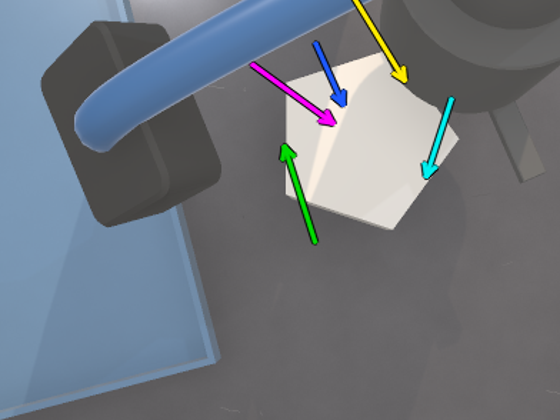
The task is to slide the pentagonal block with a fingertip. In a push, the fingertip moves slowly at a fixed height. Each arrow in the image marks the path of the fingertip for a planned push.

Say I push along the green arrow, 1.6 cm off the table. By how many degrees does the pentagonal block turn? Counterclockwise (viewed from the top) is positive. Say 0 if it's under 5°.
-36
